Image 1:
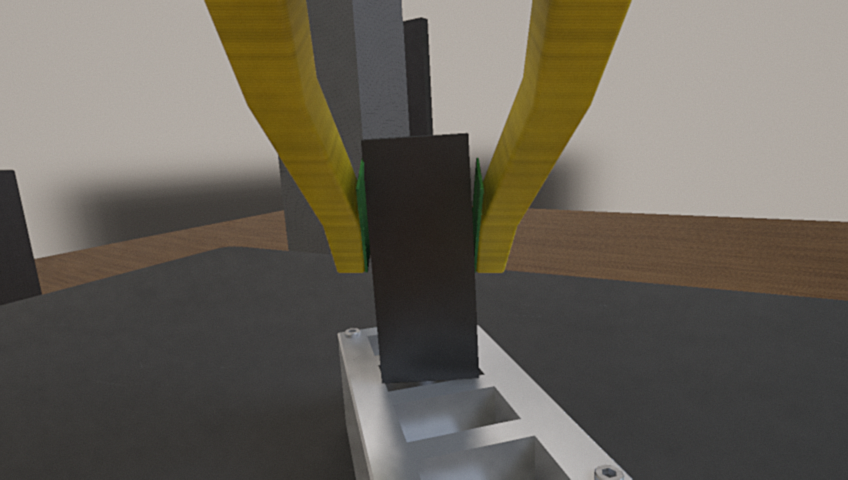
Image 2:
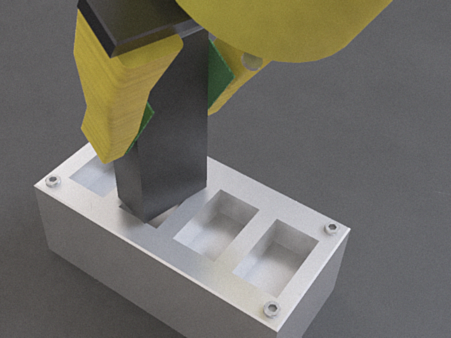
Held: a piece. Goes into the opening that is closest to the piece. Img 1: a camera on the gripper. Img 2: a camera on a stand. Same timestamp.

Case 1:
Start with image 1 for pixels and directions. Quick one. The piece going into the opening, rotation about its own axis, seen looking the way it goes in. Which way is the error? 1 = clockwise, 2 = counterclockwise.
1
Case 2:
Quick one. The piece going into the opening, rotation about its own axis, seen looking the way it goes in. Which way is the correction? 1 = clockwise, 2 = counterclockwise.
2
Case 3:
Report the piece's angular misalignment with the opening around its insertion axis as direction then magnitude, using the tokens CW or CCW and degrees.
CW 15
